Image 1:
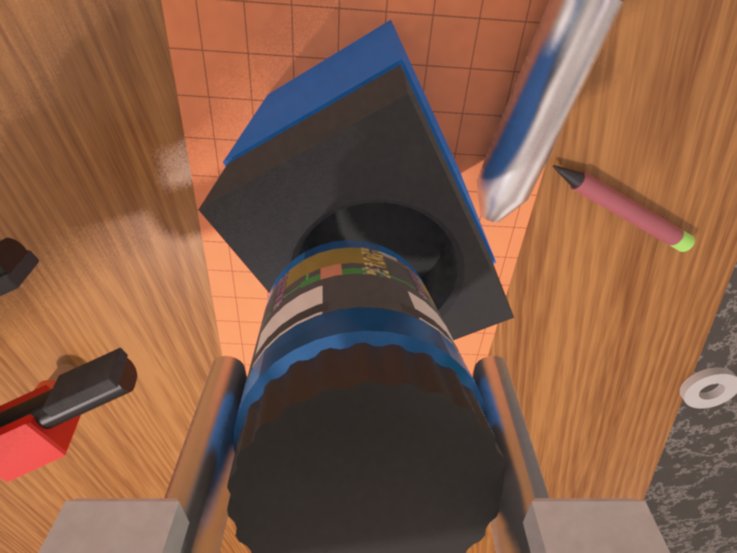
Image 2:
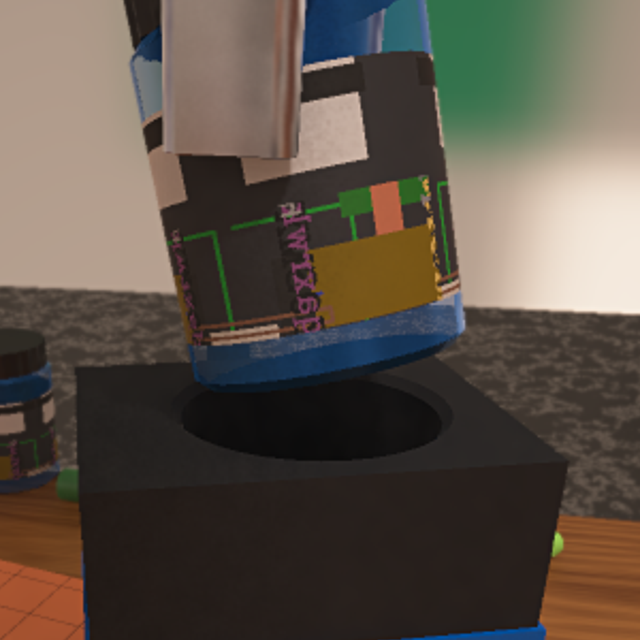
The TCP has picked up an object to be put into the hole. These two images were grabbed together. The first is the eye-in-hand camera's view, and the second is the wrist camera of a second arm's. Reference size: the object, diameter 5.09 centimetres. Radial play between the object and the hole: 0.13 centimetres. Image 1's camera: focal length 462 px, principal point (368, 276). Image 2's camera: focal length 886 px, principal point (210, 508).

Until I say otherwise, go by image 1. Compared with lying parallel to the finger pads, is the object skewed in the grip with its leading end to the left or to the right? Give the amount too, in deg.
left, 5°
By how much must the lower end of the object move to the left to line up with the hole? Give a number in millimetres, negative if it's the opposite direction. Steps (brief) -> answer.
Leading end at (348, 315), hole at (377, 278)
Gap along the axis ≈ 12.7 mm
Pushed straight in, it lands at (349, 291)
Its miss has a component of 27.1 px to the left
Scale that way ≈ 2.99 px/mm
Offset = 27.1 / 2.99 = 9.1 mm
So: -9.1
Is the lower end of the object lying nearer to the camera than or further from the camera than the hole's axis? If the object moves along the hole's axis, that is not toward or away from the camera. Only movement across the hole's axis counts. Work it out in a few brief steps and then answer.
Image 1: leading end at (348, 315), hole at (377, 278)
Image 2: leading end at (328, 361), hole at (310, 405)
Let g be the gap along the axis, d the offset away from image 1's camera, and s the offset to the right in image 1
s ≈ -9.1 mm
In image 1 it looks 11.5 mm out along the axis: 0.59 g + 0.81 d + 0.04 s = 11.5
In image 2 it looks 8.5 mm out along the axis: 0.94 g - 0.09 d + 0.33 s = 8.5
Solving: g = 12.8 mm, d = 5.4 mm
So: further
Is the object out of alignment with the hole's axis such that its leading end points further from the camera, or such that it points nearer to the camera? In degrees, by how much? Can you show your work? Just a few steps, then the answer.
If it were straight, the object would be seen about 41° from end-on
It's seen about 27° from end-on
Its tail end leans 41 - 27 = 14° nearer to the camera, so its leading end points further from the camera
So: further, 14°
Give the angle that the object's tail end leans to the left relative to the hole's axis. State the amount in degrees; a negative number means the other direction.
-5
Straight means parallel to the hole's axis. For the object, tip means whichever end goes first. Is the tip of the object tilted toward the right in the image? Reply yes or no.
no
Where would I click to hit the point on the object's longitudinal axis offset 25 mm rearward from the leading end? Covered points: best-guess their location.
(353, 357)
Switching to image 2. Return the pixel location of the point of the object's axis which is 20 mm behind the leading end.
(310, 253)
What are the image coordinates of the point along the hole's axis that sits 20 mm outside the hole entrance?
(314, 309)
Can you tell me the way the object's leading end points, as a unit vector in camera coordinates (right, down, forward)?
[0.20, 0.94, 0.28]
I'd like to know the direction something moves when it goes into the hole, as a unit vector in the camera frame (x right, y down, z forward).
[0.01, 0.89, 0.45]
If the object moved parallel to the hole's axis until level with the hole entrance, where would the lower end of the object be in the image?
(324, 423)
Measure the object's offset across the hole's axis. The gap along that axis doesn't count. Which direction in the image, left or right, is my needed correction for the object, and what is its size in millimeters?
Left, 3.1 mm
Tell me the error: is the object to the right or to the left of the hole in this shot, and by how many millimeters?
To the right, 3.1 millimeters
